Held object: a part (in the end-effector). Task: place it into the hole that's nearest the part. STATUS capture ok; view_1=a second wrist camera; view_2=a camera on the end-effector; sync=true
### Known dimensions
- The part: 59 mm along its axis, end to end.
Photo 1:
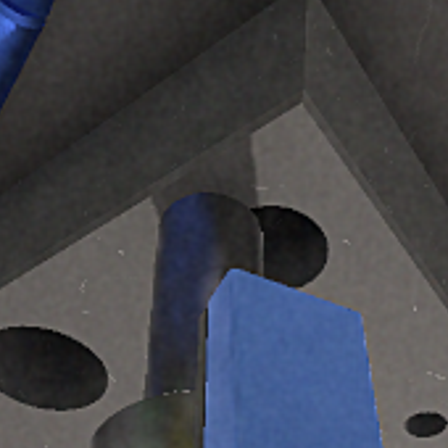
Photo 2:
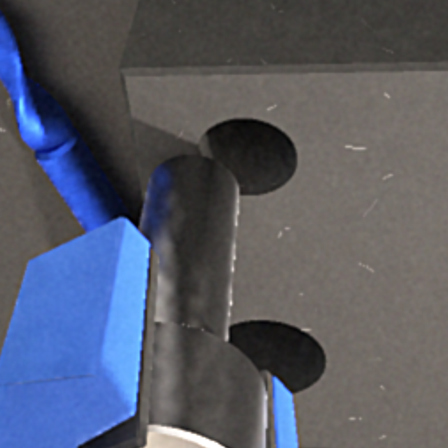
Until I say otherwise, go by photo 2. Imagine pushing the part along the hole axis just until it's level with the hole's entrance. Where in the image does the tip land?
(194, 181)

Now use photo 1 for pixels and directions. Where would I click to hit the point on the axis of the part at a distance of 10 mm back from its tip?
(209, 272)

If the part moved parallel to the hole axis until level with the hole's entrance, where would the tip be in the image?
(210, 225)

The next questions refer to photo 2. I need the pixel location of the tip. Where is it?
(194, 184)

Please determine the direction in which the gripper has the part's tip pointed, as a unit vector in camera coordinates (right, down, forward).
[0.07, -0.51, 0.86]

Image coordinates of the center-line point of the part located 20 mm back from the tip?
(182, 266)

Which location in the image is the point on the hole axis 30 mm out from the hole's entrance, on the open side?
(232, 299)

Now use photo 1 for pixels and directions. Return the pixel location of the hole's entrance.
(273, 251)

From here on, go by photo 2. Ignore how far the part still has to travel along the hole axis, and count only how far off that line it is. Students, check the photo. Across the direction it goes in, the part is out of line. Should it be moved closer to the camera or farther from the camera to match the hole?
Closer

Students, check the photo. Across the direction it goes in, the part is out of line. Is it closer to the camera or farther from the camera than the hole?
Farther

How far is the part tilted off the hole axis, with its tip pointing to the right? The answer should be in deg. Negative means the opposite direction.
-1

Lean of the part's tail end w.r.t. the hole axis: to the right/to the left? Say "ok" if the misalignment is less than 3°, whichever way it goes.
ok

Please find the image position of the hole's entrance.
(246, 158)

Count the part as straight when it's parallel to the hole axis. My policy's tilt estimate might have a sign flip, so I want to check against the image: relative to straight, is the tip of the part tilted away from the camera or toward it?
The tip is tilted away from the camera.

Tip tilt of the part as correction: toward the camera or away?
As correction, the tip should be tilted 5° toward the camera.

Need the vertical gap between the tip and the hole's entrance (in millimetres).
0.6 mm

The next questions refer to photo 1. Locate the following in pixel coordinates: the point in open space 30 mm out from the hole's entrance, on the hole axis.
(264, 400)

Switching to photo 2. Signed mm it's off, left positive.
8.1 mm

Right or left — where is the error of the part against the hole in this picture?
Left

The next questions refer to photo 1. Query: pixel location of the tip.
(210, 228)

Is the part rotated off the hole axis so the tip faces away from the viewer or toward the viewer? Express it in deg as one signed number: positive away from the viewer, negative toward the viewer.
+2

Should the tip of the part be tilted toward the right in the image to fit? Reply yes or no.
yes

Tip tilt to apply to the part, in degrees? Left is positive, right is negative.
-4°
